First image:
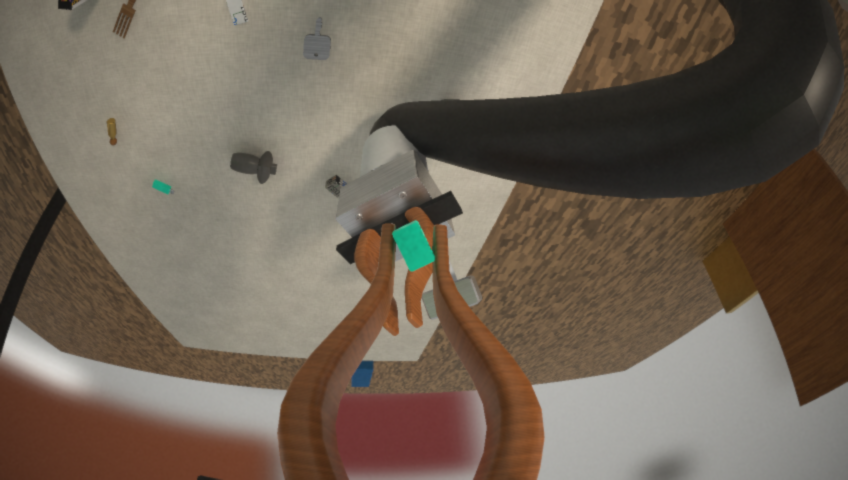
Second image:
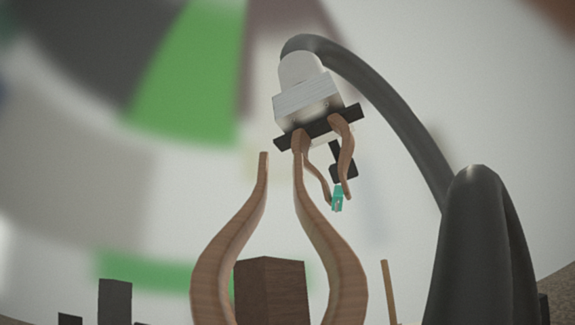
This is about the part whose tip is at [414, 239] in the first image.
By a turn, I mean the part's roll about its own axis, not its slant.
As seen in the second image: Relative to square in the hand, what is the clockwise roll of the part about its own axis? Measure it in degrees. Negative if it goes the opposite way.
+26.8
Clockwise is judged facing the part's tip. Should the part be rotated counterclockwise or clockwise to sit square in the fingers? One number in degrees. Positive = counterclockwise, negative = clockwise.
+26.8
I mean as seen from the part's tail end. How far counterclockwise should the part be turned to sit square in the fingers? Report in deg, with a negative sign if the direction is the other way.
-26.8
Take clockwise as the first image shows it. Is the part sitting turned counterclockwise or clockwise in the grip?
counterclockwise
